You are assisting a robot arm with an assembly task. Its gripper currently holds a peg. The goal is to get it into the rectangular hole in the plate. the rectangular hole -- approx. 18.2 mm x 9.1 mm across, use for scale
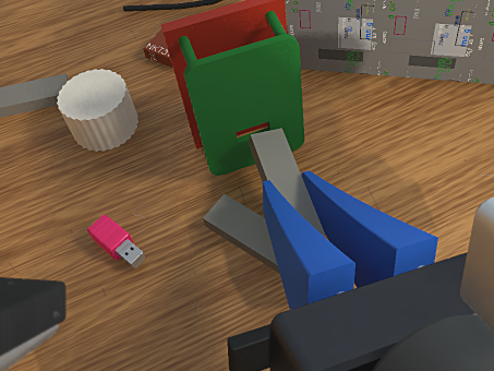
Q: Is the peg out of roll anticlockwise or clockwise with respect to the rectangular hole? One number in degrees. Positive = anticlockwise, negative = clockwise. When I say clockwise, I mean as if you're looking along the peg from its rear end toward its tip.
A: -12
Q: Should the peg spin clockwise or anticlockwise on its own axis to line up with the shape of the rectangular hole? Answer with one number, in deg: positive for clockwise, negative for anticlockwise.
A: -12
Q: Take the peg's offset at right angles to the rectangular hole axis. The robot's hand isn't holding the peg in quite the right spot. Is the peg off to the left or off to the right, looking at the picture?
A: It's off to the right.
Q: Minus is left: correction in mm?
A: -5 mm
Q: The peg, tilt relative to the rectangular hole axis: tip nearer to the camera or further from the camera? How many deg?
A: nearer, 11 deg
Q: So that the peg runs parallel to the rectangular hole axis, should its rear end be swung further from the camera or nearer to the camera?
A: nearer
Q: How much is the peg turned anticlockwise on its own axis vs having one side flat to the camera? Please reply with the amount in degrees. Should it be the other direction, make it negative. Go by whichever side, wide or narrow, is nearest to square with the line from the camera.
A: -21
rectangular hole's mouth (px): (253, 132)
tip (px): (264, 135)
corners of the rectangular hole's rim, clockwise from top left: (235, 132), (269, 121), (270, 132), (237, 143)
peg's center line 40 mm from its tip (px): (291, 204)
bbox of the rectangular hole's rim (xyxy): [235, 121, 270, 143]
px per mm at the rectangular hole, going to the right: 1.9
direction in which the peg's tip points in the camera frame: [-0.34, -0.83, 0.45]
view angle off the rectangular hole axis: 52 deg
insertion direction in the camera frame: [-0.36, -0.71, 0.61]
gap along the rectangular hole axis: 4 mm
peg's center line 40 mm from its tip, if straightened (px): (292, 196)
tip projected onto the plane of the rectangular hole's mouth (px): (262, 129)
